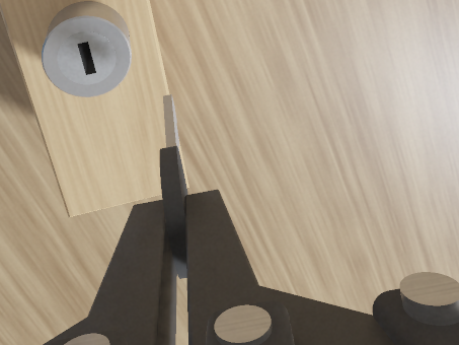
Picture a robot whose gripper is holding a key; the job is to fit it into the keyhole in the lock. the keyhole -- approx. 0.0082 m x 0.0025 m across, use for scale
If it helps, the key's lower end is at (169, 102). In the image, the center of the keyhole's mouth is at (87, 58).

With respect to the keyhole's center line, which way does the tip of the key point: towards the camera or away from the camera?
towards

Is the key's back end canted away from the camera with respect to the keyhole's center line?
yes

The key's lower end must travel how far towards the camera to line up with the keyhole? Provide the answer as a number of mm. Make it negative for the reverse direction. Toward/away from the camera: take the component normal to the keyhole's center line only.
7.8

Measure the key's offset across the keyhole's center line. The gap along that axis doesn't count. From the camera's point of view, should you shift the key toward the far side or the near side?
The near side

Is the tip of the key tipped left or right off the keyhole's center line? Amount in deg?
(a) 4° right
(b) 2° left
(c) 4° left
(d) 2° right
a
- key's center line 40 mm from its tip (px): (182, 248)
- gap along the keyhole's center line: 10.9 mm
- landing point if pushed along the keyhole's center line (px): (164, 80)
